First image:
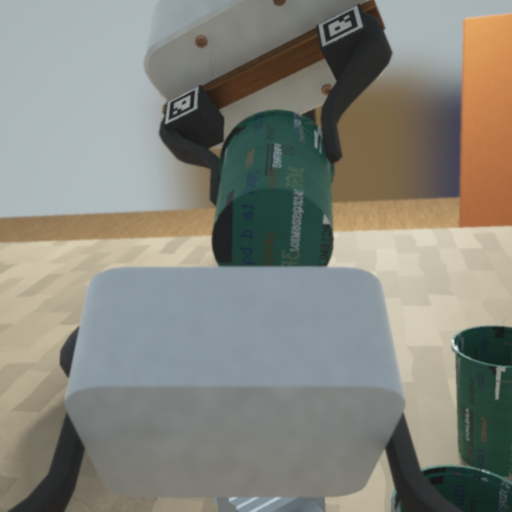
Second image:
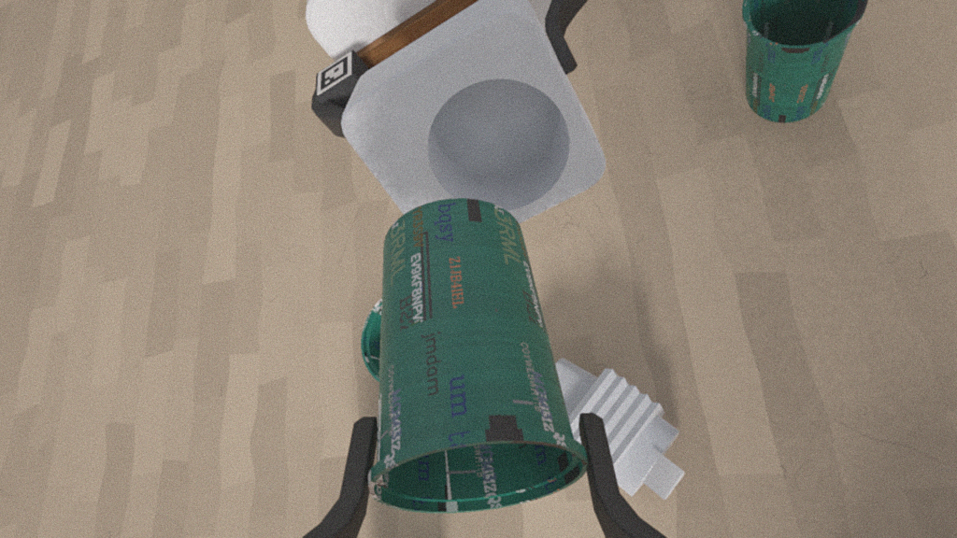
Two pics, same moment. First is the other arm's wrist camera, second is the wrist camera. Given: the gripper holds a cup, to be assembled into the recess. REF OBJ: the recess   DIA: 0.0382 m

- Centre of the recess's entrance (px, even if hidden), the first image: [213, 349]
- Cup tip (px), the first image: [272, 244]
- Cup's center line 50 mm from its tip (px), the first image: [276, 171]
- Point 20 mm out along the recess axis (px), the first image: [215, 279]
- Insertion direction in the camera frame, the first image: [0.00, 0.77, -0.64]
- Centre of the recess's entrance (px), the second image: [498, 149]
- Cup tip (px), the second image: [453, 245]
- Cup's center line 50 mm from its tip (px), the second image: [476, 456]
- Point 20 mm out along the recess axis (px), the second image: [501, 183]
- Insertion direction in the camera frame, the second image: [-0.01, -0.57, 0.82]
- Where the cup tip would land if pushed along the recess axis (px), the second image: [456, 180]
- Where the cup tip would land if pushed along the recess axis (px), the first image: [277, 353]

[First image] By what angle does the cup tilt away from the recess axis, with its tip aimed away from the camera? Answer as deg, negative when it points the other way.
-19

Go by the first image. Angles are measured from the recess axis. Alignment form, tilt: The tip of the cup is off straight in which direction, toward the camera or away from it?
The tip is off straight by 19° toward the camera.

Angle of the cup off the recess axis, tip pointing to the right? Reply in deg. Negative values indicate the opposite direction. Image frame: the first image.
-4

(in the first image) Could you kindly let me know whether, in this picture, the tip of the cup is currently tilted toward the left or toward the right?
The tip is tilted toward the left.

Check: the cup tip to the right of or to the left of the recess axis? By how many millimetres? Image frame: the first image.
Right, 14.6 mm

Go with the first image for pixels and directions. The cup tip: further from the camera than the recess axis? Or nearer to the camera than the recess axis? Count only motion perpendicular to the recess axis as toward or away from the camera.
Further

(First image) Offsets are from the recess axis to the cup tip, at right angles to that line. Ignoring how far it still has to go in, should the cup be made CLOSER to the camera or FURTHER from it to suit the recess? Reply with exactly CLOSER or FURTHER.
CLOSER

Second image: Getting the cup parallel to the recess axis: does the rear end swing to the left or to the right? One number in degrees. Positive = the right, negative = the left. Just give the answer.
-5

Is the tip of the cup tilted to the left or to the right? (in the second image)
The tip is tilted to the left.
